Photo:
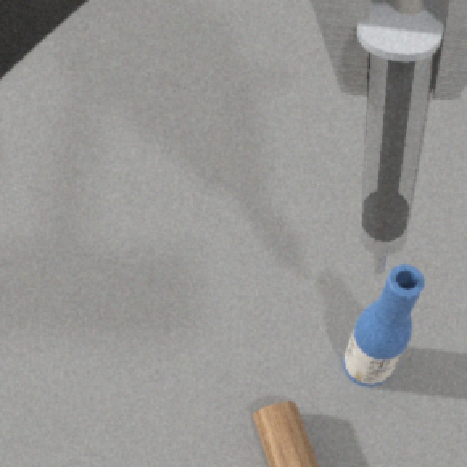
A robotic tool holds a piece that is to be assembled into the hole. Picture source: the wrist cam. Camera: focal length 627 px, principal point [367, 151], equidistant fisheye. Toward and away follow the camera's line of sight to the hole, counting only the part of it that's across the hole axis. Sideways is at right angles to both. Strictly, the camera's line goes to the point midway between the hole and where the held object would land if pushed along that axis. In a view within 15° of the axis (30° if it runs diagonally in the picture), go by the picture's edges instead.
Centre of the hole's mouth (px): [406, 279]
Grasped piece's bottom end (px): [378, 269]
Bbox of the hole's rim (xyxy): [395, 270, 417, 289]
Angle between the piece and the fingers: 0.0°
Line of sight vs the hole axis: 31.5°
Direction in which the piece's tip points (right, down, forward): [-0.04, 0.64, 0.77]
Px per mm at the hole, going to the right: 3.6
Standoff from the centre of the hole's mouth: 3.5 mm
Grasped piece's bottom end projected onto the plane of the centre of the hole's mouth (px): [376, 275]

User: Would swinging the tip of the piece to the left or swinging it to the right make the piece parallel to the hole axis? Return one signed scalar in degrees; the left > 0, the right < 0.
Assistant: 6.3

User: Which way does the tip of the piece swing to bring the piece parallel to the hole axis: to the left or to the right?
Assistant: Left

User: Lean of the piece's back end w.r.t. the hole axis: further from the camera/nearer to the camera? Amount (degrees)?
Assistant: 3.5° nearer

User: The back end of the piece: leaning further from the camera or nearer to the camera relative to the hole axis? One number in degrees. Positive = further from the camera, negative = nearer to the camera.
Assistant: -3.5

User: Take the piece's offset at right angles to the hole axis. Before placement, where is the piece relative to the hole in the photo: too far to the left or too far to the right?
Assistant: It's too far to the left.
